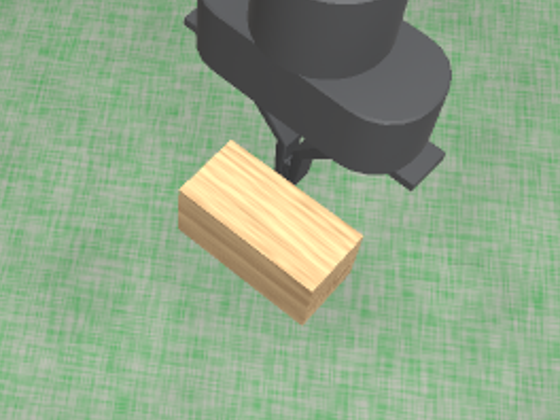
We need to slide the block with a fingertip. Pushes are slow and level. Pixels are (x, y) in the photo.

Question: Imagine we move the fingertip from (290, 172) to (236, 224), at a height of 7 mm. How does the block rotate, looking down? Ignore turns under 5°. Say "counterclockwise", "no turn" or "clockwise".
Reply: counterclockwise
